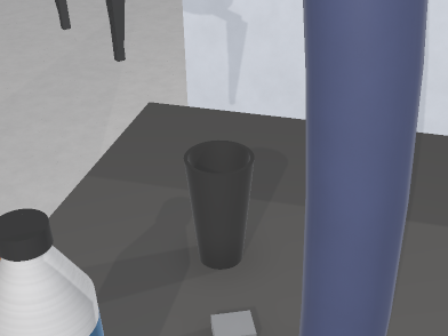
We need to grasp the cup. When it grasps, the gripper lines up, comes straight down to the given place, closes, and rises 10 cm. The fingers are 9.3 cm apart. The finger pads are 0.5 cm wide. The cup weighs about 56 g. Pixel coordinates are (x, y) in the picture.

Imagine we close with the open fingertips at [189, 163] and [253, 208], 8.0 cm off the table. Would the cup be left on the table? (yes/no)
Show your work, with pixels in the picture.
Way in: clear.
The fingers overlap it by 2.7 cm from their tips.
Width at the pads: 5.9 cm
Once gripped, the pads press on it head-on.
Weight: about 56 g
Center of mass: [220, 209], 0.1 cm horizontally from the middle of where it's gripped
The pads can hold that.
Answer: no
